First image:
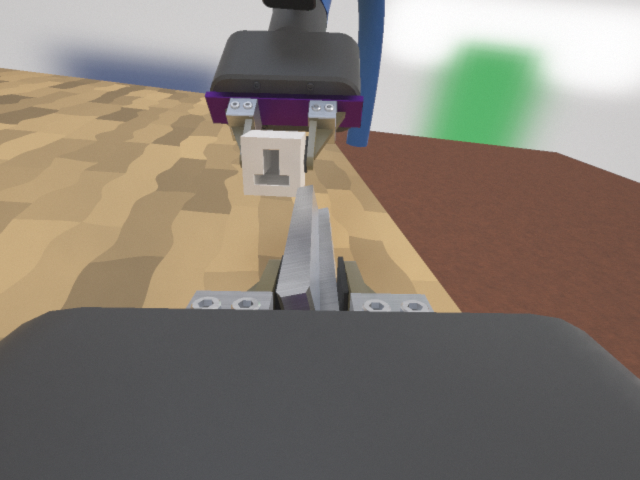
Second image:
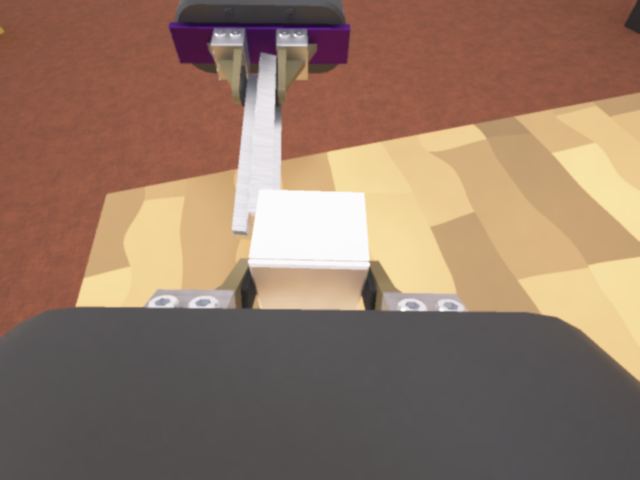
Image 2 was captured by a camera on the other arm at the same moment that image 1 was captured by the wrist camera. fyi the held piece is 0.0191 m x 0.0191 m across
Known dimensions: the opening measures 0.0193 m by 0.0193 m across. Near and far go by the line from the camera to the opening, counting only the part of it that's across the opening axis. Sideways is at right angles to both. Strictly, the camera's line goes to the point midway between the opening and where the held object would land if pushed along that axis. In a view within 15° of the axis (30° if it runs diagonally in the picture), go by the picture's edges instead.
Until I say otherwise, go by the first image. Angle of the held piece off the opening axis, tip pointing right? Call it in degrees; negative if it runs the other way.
-2

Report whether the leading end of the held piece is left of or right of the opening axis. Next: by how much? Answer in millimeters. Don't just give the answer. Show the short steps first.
Tip at [309, 202], opening at [271, 167]
Gap along the axis ≈ 8.7 mm
Pushed straight in, it lands at [310, 197]
Its miss has a component of 48.3 px right
Scale that way ≈ 1.84 px/mm
Offset = 48.3 / 1.84 = 26.2 mm
=> right, 26.2 mm

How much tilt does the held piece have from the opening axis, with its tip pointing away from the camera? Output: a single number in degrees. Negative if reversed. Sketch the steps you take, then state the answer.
Tip at [309, 202]
50 mm back along its center line: [306, 237]
If it were straight, that would be at [298, 242]
The difference has a component of 8.0 px towards the camera
At about 2.24 px/mm, that's 8.0 / 2.24 = 3.6 mm
Its back end leans asin(3.6 / 50) = 4° that way, so its tip points away from the camera
=> 4

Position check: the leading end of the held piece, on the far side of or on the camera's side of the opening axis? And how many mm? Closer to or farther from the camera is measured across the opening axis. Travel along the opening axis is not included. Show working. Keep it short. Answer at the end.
The first image: tip at [309, 202], opening at [271, 167]
The second image: tip at [257, 229], opening at [311, 223]
Let g be the gap along the axis, d the offset away from the first image's camera, and s the offset to the right in the first image
s ≈ 26.3 mm
In the first image it looks 1.8 mm out along the axis: 0.3 g + 0.93 d - 0.22 s = 1.8
In the second image it looks -3.1 mm out along the axis: 0.79 g - 0.55 d - 0.27 s = -3.1
Solving: g = 8.8 mm, d = 5.3 mm
=> far side, 5.3 mm

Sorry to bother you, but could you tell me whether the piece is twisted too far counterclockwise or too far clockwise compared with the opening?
Counterclockwise

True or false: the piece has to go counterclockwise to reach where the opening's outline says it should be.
False.
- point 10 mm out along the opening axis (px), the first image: [267, 172]
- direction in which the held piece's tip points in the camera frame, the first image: [-0.02, -0.36, 0.93]
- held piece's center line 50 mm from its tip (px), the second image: [262, 140]
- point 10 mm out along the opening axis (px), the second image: [312, 201]
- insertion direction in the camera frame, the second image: [-0.01, 0.81, -0.59]
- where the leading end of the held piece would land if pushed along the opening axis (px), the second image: [254, 247]

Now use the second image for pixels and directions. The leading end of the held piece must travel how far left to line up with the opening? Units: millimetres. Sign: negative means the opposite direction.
-19.5
